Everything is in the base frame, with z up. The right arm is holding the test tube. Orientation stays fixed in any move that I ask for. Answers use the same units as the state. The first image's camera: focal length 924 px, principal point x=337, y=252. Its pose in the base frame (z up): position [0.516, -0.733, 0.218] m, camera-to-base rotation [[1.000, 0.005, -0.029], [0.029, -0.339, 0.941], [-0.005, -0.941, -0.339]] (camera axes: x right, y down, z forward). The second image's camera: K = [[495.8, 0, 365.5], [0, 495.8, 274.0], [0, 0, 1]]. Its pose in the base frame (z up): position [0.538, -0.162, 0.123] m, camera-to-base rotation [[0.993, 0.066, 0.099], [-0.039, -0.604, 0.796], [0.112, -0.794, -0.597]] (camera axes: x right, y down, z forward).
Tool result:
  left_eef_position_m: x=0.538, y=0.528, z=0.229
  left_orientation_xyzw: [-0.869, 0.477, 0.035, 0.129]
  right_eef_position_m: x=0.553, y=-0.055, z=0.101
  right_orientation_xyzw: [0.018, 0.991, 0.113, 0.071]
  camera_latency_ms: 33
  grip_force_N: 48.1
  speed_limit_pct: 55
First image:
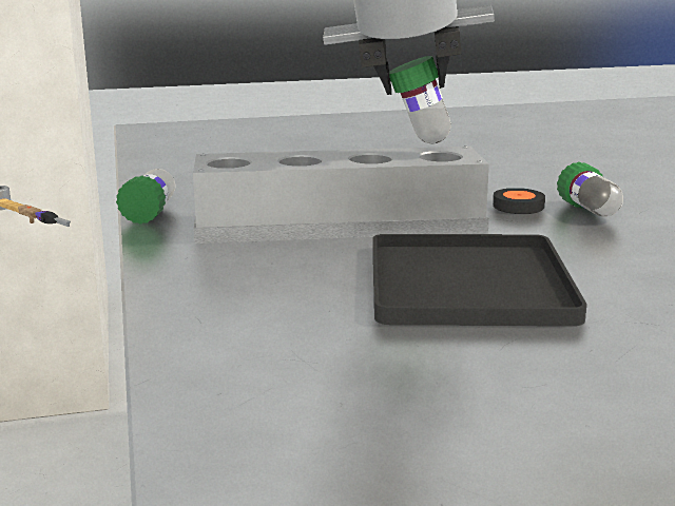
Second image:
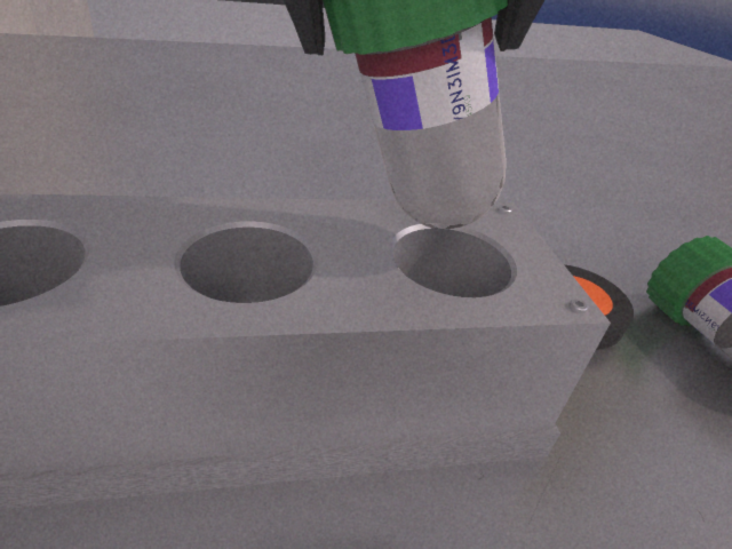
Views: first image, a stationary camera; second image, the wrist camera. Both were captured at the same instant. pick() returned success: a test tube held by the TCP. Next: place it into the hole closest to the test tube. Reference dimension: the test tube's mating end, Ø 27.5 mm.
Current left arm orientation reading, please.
[-0.869, 0.477, 0.035, 0.129]
